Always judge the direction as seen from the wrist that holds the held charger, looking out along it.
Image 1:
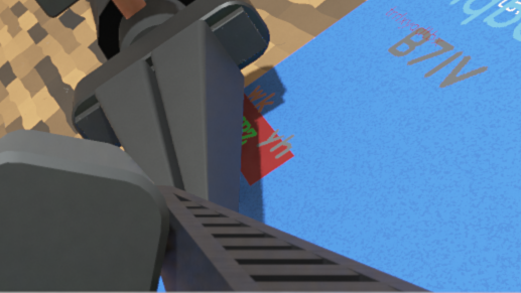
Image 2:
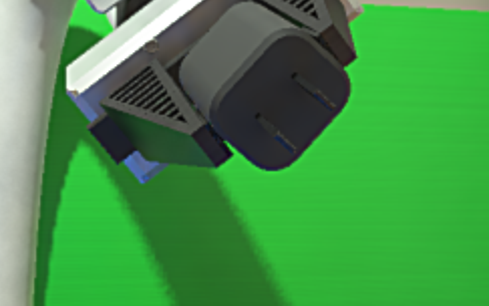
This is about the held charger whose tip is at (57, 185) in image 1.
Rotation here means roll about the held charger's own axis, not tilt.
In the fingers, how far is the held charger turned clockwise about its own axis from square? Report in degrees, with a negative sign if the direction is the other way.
10
